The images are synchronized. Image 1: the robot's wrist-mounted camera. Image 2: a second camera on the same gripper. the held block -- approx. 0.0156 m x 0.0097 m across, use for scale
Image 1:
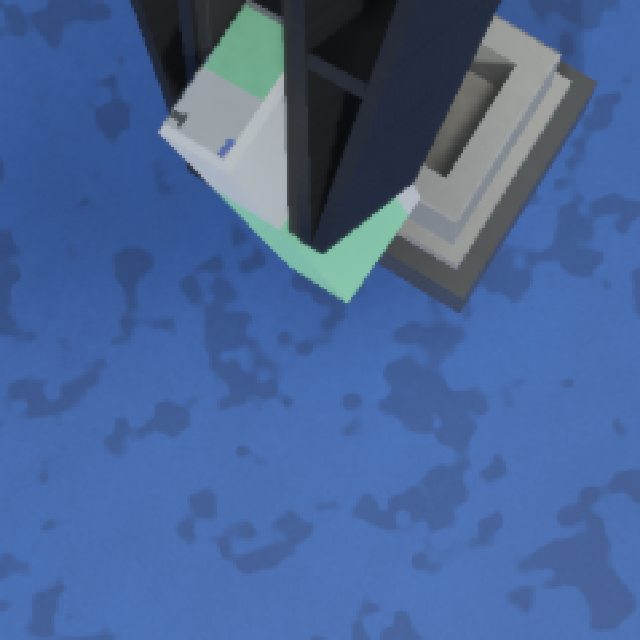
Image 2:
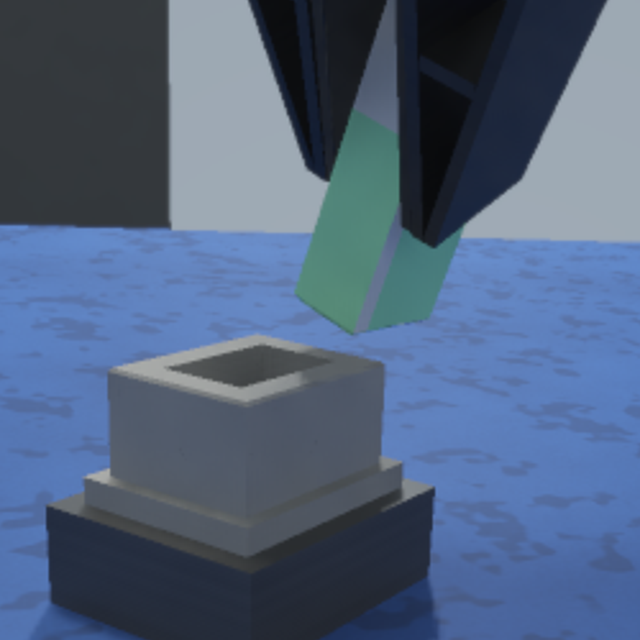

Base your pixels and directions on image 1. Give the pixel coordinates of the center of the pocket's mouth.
(444, 99)
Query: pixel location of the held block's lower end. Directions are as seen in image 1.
(356, 234)
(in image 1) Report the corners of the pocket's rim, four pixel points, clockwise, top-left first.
(443, 19), (516, 64), (446, 178), (372, 134)
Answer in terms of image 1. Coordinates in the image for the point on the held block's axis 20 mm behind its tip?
(299, 163)
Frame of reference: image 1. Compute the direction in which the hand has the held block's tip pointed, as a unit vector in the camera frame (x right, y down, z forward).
[0.33, 0.16, 0.93]
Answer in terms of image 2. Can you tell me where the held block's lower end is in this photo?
(361, 312)
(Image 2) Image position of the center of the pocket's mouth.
(252, 364)
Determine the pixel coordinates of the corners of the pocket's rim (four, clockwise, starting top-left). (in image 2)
(162, 368), (261, 344), (336, 360), (241, 387)
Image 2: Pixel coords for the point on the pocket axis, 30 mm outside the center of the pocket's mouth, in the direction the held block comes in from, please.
(256, 75)
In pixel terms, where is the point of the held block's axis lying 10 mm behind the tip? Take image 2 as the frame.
(387, 237)
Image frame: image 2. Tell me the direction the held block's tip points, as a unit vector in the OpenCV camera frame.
[-0.34, 0.80, 0.50]
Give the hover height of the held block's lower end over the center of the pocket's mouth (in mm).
3.0
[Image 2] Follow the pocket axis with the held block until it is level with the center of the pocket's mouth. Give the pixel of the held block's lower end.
(360, 336)
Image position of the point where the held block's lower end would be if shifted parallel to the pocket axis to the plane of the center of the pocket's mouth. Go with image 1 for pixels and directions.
(357, 240)
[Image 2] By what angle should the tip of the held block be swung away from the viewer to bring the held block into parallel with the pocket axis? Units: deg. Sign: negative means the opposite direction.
-12
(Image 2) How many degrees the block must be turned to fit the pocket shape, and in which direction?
3° counterclockwise
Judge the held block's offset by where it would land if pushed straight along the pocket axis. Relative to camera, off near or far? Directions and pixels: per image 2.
Far
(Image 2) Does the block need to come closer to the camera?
Yes.
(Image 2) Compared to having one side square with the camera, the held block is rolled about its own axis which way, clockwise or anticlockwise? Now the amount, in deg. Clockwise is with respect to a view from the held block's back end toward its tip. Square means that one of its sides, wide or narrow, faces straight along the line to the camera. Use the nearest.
33 deg clockwise
